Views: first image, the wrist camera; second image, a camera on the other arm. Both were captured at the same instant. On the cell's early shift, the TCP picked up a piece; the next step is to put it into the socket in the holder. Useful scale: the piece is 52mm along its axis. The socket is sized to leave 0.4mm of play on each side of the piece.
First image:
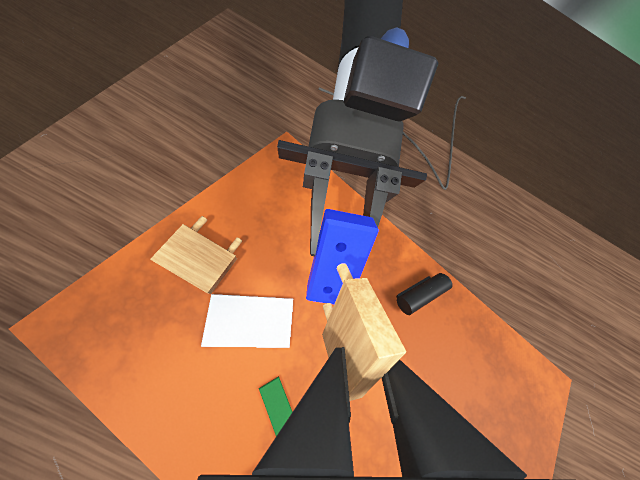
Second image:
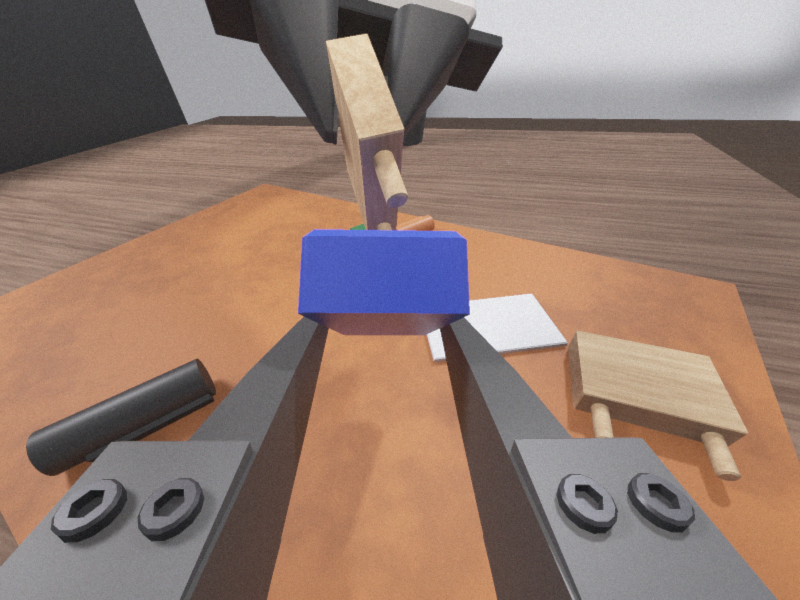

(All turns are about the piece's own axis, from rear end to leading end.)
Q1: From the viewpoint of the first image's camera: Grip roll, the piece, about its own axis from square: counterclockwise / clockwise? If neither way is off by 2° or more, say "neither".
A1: Clockwise

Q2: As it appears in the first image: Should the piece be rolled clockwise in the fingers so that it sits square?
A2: No

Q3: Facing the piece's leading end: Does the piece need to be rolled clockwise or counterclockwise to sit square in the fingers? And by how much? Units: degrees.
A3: 12° clockwise
